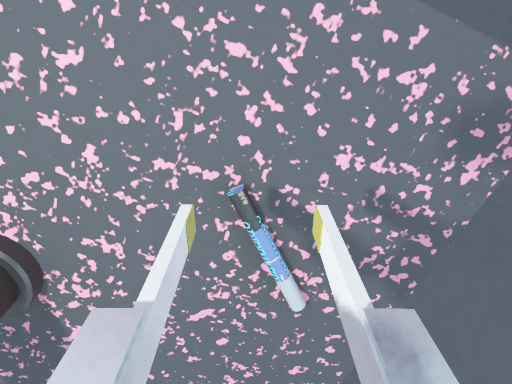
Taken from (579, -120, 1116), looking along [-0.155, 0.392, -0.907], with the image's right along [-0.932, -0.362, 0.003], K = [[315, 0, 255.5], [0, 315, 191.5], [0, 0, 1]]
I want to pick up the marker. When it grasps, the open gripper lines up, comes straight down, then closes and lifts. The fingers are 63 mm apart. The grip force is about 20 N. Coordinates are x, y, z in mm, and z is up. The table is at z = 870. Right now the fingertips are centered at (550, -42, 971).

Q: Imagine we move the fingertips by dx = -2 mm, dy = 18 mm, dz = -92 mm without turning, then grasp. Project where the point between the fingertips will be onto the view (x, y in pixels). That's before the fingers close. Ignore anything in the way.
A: (249, 181)

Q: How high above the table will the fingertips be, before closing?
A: 9 mm

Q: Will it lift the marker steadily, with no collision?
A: No
